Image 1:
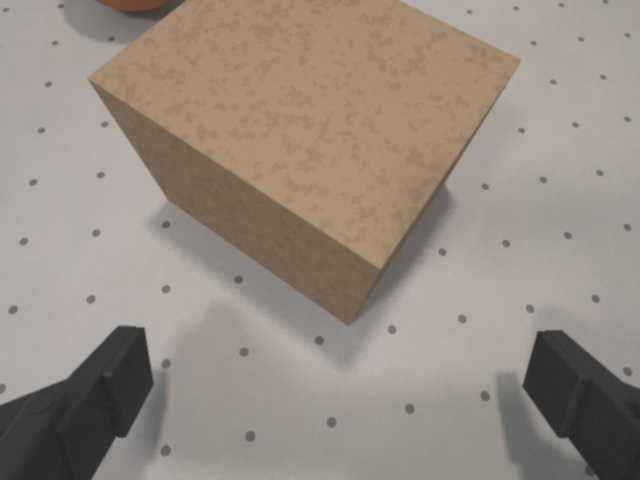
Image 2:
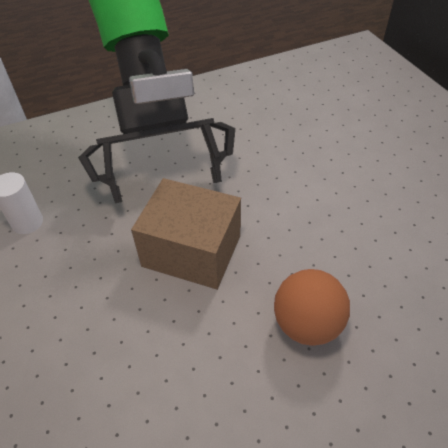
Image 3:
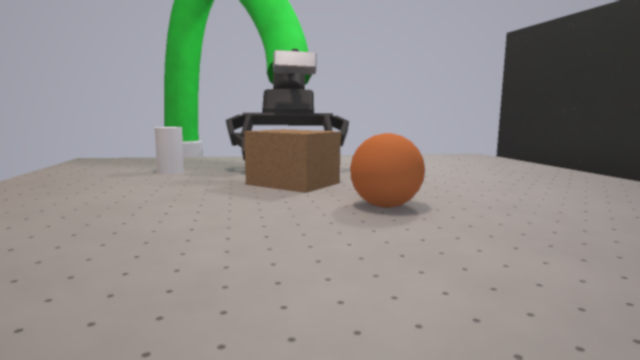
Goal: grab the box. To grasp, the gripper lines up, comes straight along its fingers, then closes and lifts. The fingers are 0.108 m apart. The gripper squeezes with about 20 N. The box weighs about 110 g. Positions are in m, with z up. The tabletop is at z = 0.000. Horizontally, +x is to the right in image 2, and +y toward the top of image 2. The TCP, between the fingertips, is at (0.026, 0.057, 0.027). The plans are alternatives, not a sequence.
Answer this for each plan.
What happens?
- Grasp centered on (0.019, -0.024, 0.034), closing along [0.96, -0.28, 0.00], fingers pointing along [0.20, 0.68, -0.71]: A finger hits the box on the way in.
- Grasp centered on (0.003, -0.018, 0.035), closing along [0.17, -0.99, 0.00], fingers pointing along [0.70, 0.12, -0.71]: It slips out as the fingers close.
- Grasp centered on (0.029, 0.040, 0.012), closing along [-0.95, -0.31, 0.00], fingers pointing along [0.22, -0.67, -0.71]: It slips out as the fingers close.
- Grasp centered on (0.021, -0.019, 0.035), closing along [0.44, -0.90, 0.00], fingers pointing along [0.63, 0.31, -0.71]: It slips out as the fingers close.
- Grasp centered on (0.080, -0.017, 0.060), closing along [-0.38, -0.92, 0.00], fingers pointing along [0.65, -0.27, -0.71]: It's held firmly, and lifts cleanly.
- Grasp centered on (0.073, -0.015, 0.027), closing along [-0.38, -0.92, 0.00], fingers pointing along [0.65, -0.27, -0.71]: It's held firmly, and lifts cleanly.
